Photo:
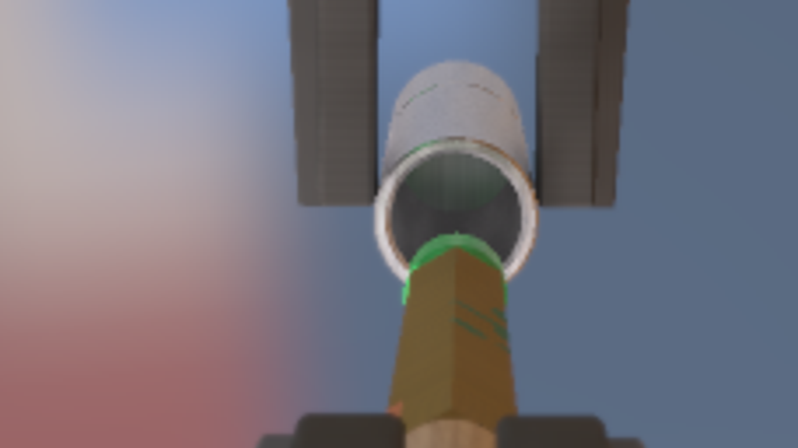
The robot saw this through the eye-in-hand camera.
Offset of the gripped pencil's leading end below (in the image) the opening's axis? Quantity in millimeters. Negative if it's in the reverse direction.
4

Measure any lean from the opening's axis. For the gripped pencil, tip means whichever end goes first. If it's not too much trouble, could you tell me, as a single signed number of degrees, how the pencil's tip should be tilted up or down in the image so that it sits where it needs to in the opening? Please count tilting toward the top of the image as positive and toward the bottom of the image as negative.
+4°

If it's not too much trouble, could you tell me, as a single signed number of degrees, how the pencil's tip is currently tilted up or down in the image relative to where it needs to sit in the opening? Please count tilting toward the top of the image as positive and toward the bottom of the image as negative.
-4°
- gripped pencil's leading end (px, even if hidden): (456, 281)
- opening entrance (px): (456, 220)
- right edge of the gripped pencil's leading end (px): (496, 282)
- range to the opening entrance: 24.0 cm

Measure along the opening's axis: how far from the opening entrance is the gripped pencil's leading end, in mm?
Hard to tell from nearly end-on: about 10 to 35 mm. A side view would help.
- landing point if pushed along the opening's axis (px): (456, 252)
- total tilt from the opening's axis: 4 degrees
